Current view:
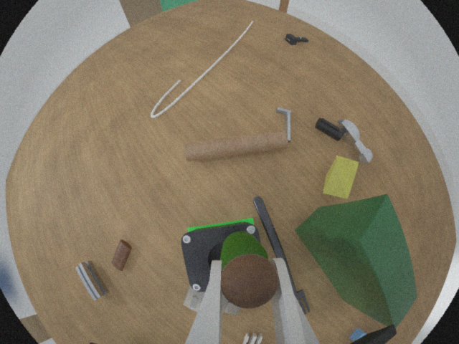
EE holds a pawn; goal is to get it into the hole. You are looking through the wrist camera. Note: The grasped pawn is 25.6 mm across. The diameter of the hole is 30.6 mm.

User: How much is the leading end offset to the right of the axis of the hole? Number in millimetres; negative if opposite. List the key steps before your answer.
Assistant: Leading end at (240, 248), hole at (228, 260)
Gap along the axis ≈ 7.6 mm
Pushed straight in, it lands at (240, 246)
Its miss has a component of 11.6 px to the right
Scale that way ≈ 1.36 px/mm
Offset = 11.6 / 1.36 = 8.5 mm
Answer: 8.5
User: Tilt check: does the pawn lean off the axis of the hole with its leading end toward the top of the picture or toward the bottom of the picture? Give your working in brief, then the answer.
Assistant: Leading end at (240, 248)
50 mm back along its center line: (249, 280)
If it were straight, that would be at (249, 273)
The difference has a component of 7.4 px toward the bottom of the picture
At about 2.2 px/mm, that's 7.4 / 2.2 = 3.4 mm
Its back end leans asin(3.4 / 50) = 4° that way, so its leading end points toward the top of the picture
Answer: up
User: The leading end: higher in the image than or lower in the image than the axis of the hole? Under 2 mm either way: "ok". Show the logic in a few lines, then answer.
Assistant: Leading end at (240, 248), hole at (228, 260)
Gap along the axis ≈ 7.6 mm
Pushed straight in, it lands at (240, 246)
Its miss has a component of 13.6 px toward the top of the picture
Scale that way ≈ 1.26 px/mm
Offset = 13.6 / 1.26 = 10.8 mm
Answer: higher
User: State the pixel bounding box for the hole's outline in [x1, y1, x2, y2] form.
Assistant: [207, 241, 249, 278]
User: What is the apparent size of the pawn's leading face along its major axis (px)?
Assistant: 35 px
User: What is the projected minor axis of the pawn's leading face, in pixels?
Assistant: 33 px
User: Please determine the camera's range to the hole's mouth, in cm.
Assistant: 12.4 cm
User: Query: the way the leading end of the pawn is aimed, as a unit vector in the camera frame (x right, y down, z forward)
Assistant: [0.00, 0.20, 0.98]
